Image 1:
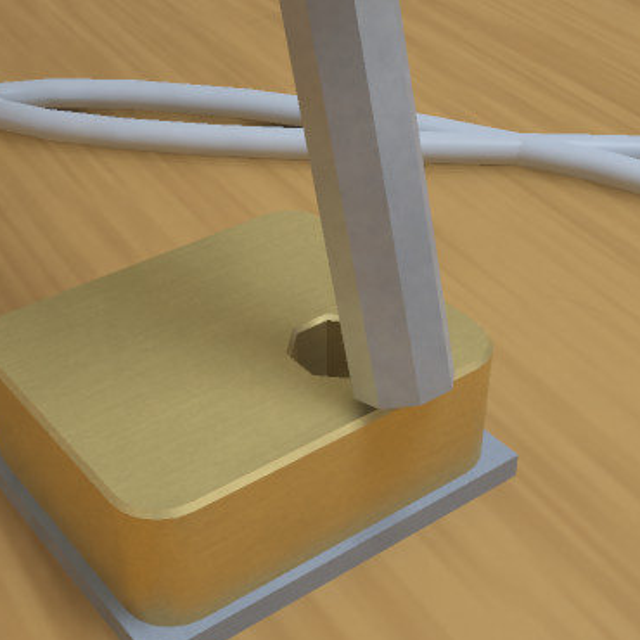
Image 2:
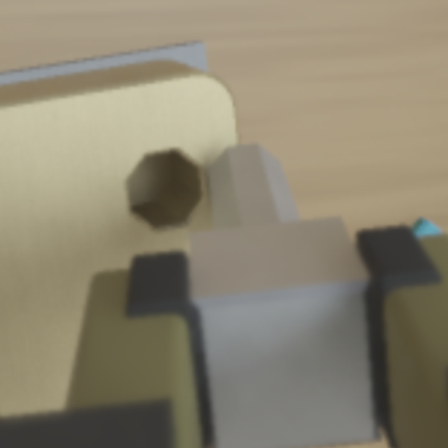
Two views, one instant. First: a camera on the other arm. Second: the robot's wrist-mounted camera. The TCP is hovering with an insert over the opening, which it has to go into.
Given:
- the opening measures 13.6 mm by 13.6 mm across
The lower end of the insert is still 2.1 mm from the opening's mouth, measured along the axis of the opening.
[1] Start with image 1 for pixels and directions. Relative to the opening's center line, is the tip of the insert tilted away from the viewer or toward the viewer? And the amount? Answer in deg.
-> toward, 13.3°
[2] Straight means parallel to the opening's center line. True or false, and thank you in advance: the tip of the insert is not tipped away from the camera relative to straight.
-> True
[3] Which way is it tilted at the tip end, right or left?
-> right
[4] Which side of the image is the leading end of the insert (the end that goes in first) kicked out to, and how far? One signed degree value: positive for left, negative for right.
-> -11.3°
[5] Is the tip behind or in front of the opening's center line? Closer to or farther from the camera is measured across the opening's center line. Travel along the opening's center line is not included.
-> in front
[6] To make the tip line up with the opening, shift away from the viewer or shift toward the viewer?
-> away
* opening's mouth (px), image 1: [340, 345]
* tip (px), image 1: [404, 385]
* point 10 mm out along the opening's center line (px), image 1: [341, 287]
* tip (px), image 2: [245, 180]
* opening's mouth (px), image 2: [166, 190]
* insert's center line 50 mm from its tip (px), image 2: [264, 266]
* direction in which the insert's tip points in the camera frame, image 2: [-0.03, -0.30, 0.95]
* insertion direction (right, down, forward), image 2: [-0.33, -0.25, 0.91]
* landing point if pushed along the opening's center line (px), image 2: [241, 177]
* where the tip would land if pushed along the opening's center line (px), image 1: [403, 397]
